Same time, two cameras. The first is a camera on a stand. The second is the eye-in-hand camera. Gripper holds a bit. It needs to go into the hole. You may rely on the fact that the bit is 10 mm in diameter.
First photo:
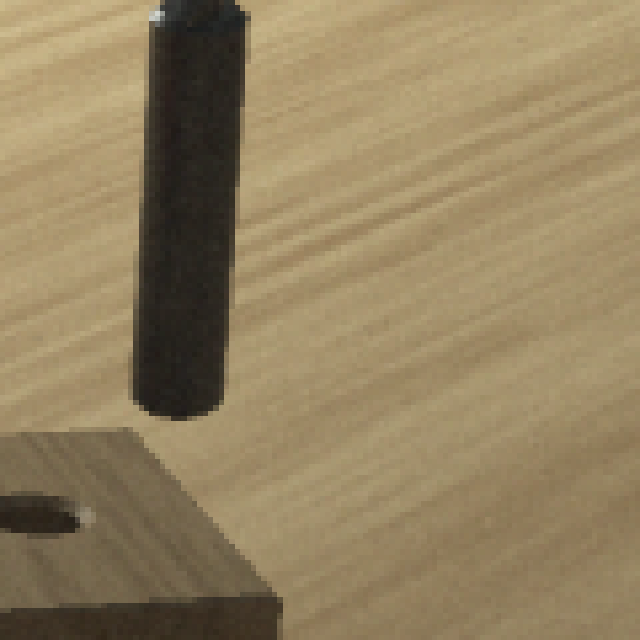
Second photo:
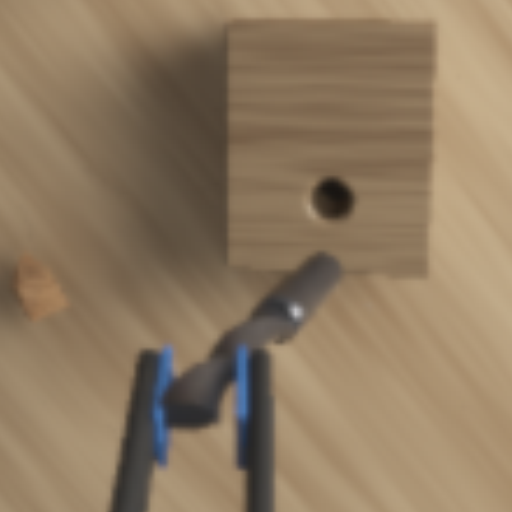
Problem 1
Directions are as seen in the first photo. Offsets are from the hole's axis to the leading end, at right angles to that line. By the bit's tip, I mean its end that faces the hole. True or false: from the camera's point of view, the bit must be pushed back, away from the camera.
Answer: False
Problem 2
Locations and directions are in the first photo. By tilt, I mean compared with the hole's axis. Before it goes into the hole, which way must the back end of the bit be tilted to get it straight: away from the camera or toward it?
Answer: The back end must be tilted 7.6° away from the camera.
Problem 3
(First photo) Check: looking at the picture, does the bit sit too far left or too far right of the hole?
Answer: Too far right
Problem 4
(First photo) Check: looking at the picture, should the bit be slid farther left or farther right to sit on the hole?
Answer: Farther left
